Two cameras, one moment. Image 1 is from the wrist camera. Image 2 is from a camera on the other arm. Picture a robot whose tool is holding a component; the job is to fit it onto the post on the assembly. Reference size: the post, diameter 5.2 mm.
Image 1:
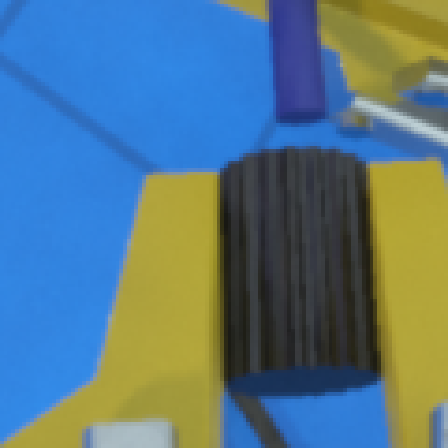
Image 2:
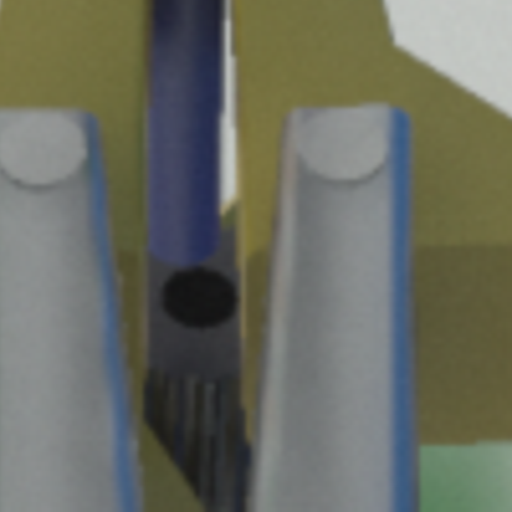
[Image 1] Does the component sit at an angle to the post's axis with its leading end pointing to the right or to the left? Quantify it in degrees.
1.9° right
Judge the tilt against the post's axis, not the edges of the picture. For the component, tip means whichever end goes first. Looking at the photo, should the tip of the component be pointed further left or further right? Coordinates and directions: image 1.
It should be pointed further left.
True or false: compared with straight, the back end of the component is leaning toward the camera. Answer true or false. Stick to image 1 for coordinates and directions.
true
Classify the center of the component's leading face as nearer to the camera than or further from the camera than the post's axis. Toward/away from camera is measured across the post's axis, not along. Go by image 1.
Further
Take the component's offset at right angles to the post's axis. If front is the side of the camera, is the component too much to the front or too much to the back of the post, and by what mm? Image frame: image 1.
Too much to the back, 0.7 mm.
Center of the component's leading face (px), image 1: (293, 170)
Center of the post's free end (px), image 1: (301, 117)
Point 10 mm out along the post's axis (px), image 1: (309, 220)
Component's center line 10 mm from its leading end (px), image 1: (298, 275)
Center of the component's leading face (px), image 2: (199, 297)
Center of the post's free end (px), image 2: (182, 238)
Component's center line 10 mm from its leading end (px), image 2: (193, 417)
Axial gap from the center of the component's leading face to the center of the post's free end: 5.0 mm
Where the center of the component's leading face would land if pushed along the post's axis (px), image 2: (201, 233)
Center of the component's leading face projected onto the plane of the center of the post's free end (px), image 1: (289, 121)
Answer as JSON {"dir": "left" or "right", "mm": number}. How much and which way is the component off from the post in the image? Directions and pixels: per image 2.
{"dir": "right", "mm": 1.3}
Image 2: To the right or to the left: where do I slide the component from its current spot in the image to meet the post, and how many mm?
To the left, 1.3 mm
